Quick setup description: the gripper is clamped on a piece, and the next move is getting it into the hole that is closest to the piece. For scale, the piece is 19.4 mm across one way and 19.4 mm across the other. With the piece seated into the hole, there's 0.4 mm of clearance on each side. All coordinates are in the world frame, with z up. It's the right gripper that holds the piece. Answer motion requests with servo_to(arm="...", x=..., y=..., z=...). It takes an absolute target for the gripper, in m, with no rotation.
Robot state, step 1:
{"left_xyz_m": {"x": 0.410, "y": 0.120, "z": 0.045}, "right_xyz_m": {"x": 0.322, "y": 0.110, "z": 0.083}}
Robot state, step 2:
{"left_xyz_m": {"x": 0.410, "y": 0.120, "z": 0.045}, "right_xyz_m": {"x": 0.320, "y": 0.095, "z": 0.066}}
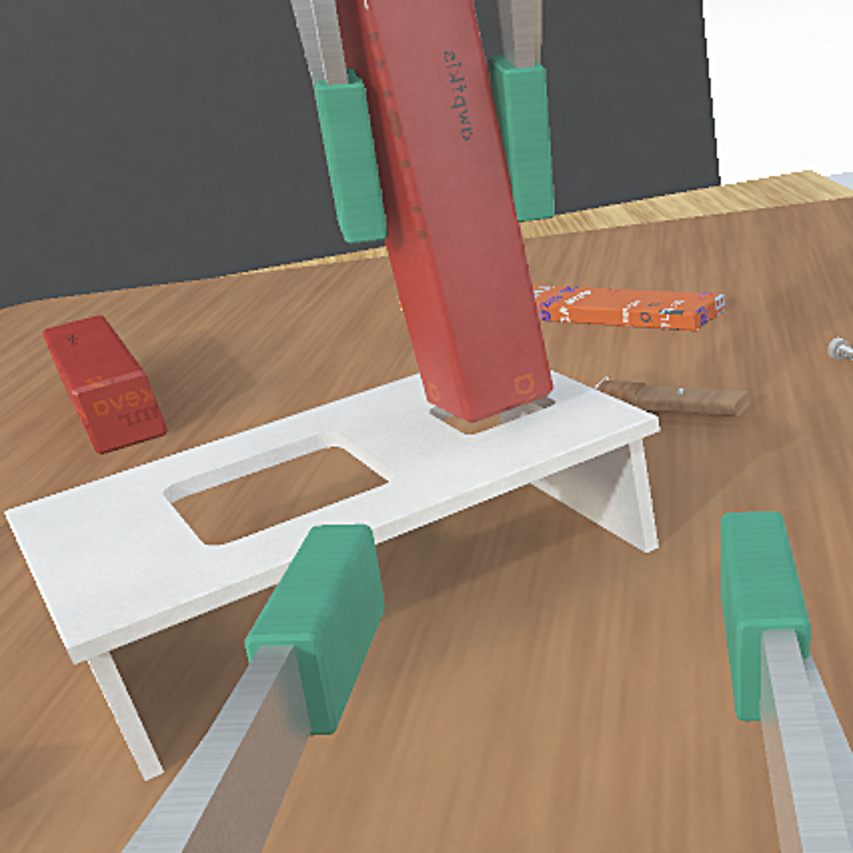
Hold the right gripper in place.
servo_to(arm="right", x=0.320, y=0.095, z=0.066)
